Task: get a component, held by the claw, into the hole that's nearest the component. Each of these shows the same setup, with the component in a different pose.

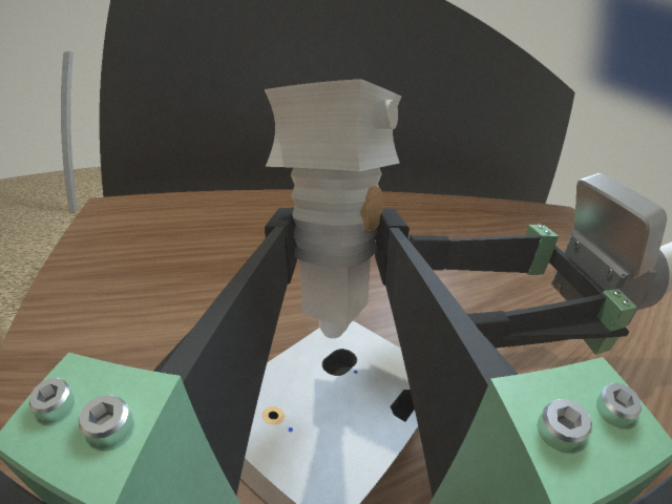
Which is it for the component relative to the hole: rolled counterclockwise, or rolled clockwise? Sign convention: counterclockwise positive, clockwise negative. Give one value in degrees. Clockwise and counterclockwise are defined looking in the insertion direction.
+9
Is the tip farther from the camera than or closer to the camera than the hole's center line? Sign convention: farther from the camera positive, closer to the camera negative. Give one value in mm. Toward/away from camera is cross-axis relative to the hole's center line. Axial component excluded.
-8.2
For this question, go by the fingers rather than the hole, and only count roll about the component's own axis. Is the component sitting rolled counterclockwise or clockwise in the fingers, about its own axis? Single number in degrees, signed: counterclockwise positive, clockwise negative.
-28
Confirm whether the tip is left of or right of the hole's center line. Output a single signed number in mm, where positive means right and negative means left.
-5.0
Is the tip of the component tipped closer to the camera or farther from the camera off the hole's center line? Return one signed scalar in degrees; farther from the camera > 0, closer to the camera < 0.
-4
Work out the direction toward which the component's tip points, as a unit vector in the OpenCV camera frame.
[-0.01, 0.93, 0.36]

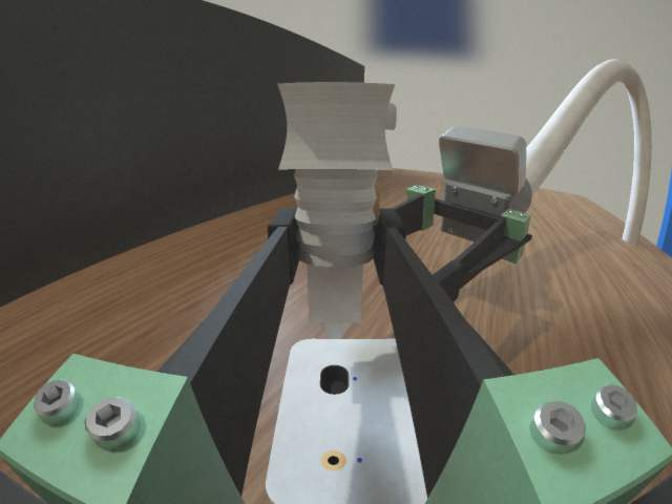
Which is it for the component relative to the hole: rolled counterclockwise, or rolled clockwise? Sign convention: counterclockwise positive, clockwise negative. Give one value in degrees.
0
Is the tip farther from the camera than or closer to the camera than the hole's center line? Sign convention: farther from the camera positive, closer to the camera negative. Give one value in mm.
0.0
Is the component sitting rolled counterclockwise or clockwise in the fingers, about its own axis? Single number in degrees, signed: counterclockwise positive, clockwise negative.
0
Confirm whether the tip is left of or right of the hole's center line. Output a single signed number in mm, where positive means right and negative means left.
0.0
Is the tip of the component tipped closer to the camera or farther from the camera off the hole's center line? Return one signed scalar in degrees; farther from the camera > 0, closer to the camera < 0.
0
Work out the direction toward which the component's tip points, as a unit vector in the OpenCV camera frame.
[-0.01, 0.93, 0.36]

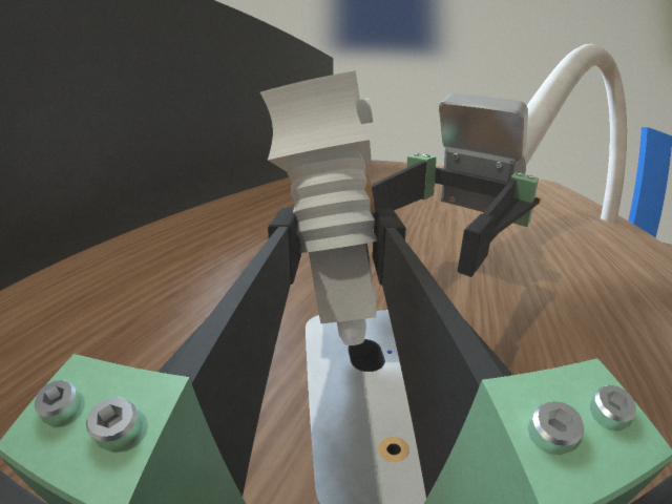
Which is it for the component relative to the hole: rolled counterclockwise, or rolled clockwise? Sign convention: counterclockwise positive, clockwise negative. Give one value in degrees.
-12
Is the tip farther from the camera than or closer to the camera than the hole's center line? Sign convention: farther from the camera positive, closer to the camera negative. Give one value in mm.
-1.2
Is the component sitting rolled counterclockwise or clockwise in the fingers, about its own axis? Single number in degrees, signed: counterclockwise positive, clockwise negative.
-7
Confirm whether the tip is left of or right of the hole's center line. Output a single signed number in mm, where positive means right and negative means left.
-4.9
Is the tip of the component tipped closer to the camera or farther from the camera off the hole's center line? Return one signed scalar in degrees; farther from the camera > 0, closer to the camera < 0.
-18
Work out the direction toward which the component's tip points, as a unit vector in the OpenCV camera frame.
[0.16, 0.99, 0.05]

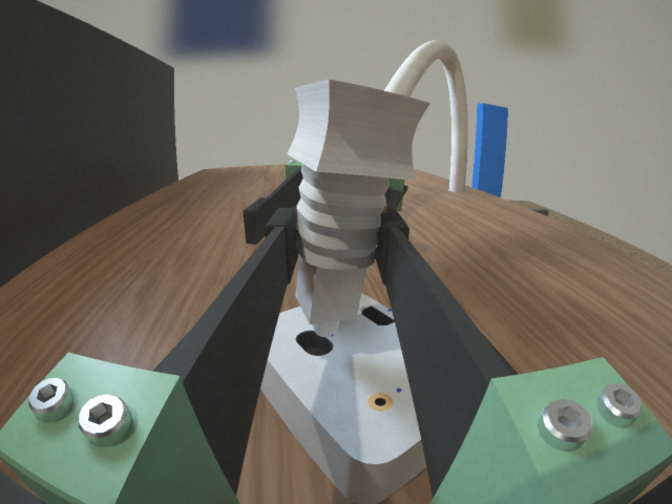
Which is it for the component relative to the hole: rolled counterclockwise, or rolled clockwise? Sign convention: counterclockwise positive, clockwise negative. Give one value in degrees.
-14
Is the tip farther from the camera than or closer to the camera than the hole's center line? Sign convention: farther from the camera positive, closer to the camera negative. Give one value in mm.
-5.8
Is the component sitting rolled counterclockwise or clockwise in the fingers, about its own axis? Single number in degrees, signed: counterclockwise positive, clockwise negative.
+22
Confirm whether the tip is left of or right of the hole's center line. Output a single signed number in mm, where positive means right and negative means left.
+3.6
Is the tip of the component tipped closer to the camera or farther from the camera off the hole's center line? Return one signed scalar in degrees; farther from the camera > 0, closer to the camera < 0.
+3
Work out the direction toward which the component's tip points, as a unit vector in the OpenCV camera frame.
[-0.14, 0.91, 0.39]
